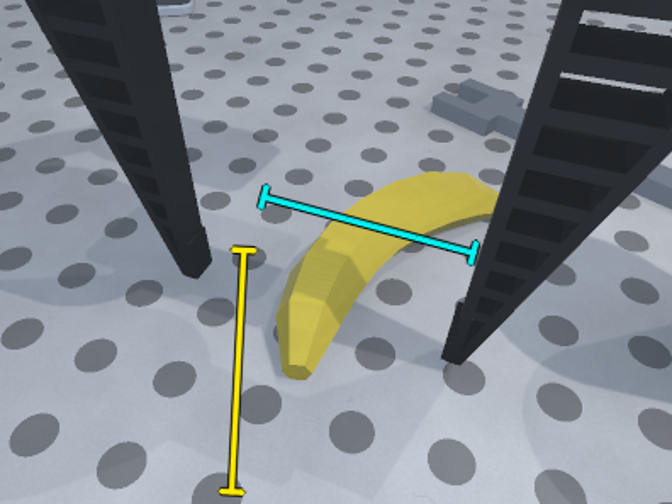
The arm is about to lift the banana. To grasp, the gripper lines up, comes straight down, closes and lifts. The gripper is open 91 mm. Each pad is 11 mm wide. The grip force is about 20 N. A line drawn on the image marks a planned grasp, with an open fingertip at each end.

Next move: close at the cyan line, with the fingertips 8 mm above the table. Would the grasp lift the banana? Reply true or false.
true
